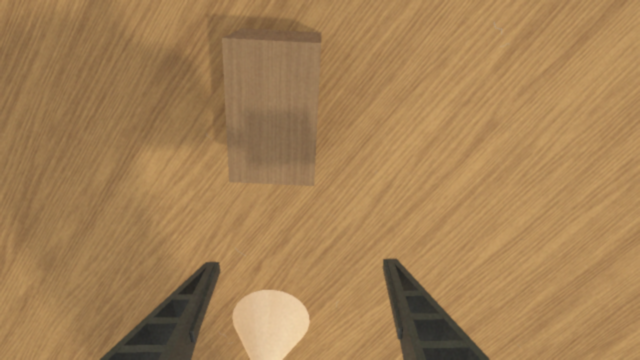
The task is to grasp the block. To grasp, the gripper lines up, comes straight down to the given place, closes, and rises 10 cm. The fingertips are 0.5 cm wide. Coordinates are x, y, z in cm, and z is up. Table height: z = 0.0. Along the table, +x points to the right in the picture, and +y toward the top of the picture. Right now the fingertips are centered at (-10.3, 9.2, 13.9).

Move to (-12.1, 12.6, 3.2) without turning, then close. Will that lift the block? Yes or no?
Yes

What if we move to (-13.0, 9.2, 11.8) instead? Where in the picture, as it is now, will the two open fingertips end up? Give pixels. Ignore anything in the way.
(170, 236) and (314, 233)

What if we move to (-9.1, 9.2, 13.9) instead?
(252, 266) and (415, 263)
